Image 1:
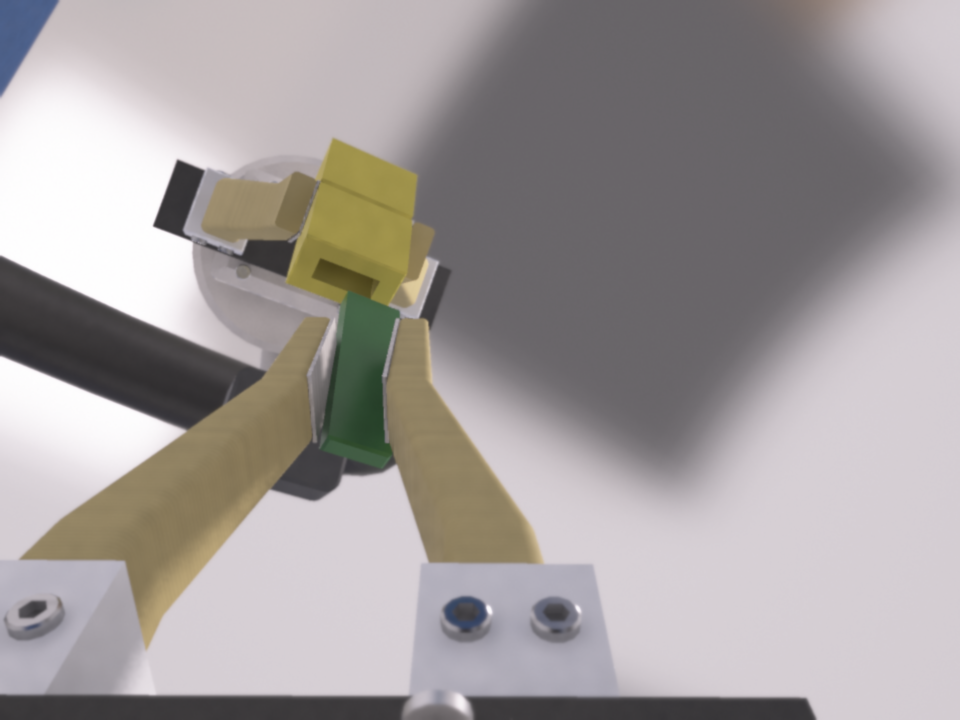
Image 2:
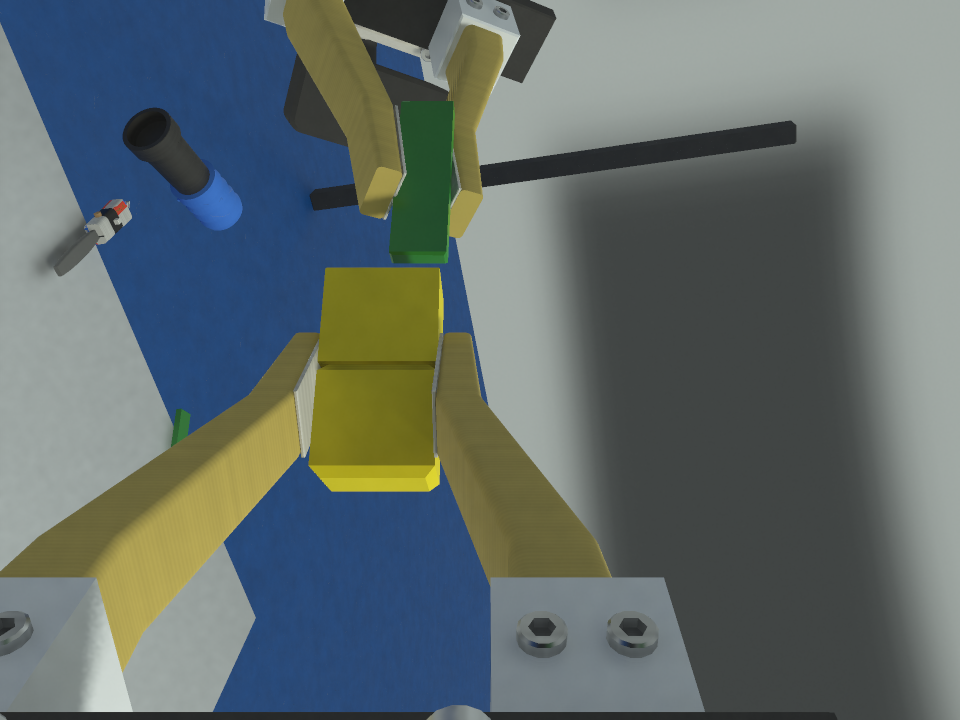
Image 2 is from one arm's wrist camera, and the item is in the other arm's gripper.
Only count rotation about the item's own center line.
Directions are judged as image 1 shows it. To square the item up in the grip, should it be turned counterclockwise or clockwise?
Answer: Counterclockwise
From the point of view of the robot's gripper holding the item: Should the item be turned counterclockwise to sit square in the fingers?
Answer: Yes
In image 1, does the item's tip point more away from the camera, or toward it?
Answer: Away
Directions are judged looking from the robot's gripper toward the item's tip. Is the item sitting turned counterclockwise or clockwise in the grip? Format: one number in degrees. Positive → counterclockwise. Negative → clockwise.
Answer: -28.0
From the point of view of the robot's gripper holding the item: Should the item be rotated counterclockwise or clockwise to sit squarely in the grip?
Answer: Counterclockwise
